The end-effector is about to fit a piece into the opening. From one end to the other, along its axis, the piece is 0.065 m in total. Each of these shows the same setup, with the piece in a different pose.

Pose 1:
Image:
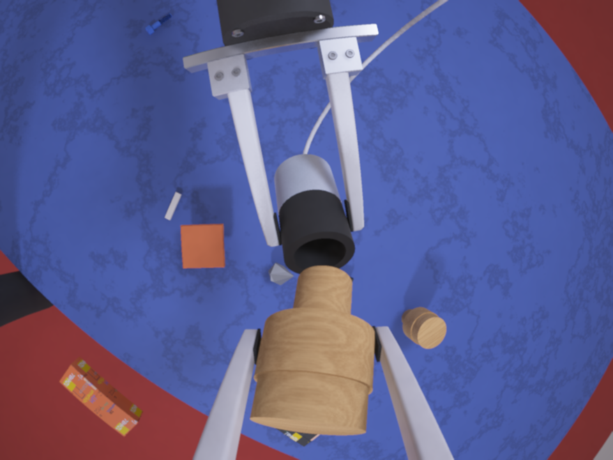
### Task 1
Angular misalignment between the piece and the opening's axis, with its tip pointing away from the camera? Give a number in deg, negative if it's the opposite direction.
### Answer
2.8

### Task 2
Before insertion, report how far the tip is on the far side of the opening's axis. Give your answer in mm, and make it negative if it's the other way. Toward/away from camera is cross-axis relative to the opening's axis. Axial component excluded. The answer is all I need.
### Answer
3.4

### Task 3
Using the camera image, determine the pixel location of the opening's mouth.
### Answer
(319, 255)

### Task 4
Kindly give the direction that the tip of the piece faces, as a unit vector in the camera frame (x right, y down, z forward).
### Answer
[0.12, -0.75, 0.65]

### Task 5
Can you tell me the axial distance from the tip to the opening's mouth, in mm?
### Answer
11.9 mm

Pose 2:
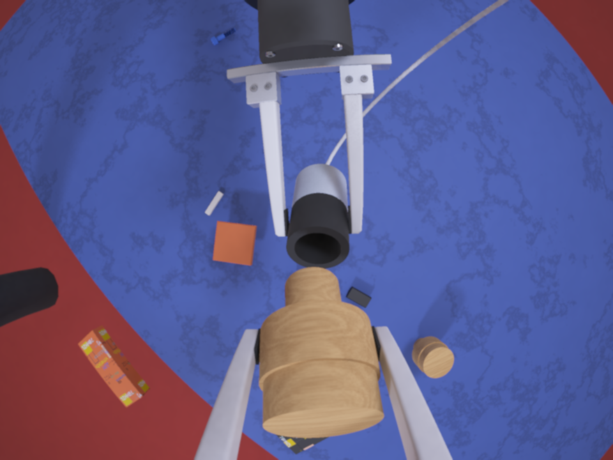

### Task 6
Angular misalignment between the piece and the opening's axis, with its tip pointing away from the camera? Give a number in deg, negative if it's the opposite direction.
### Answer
3.9

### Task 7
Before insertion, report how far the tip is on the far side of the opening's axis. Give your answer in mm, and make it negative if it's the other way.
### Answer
-6.0

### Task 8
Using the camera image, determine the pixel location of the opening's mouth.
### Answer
(317, 249)

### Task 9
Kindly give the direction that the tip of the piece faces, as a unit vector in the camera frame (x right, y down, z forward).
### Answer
[-0.06, -0.65, 0.75]

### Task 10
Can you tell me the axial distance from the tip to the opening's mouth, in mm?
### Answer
27.2 mm
